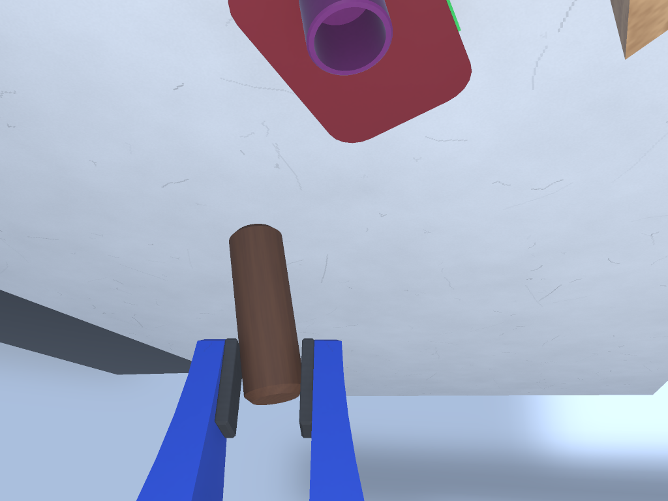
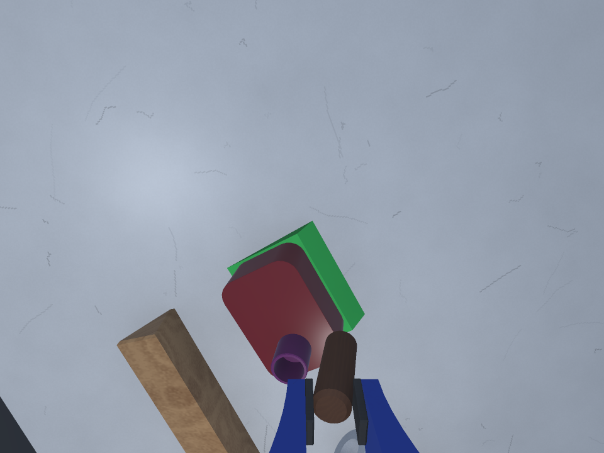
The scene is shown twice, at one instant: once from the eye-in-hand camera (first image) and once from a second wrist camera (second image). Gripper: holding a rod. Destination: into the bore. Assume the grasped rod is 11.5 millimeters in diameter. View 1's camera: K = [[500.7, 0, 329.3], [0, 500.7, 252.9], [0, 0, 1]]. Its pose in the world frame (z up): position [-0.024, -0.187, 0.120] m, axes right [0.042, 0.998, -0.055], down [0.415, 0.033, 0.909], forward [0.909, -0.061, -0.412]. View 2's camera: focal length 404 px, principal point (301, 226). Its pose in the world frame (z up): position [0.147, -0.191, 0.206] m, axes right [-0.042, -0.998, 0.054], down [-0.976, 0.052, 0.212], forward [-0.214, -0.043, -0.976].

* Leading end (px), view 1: (255, 234)
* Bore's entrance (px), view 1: (350, 41)
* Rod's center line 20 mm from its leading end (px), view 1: (265, 320)
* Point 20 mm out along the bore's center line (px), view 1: (368, 116)
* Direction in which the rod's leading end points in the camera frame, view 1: [-0.17, -0.88, 0.44]
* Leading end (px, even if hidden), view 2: (341, 343)
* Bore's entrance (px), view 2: (288, 369)
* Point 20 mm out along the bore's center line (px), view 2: (280, 402)
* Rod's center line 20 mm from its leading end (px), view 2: (336, 375)
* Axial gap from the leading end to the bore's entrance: 21.3 mm
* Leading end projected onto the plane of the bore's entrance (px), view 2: (343, 313)
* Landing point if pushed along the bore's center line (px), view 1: (249, 160)
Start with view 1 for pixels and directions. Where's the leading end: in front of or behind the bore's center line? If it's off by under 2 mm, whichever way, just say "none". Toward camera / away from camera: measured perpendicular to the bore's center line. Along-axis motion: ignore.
Behind
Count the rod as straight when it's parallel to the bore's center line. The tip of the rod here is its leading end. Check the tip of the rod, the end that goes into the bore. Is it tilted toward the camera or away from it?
Toward the camera
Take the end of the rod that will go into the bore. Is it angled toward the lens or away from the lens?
Toward the lens
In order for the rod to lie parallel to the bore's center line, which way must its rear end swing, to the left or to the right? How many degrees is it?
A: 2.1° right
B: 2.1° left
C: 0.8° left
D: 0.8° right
B
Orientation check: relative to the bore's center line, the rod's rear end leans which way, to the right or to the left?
Right
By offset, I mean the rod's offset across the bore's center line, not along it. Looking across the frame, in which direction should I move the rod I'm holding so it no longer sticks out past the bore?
To the right.
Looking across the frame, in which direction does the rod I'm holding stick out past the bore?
To the left.
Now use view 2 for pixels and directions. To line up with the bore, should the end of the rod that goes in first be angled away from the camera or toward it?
toward
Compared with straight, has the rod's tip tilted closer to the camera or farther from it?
Farther from the camera.
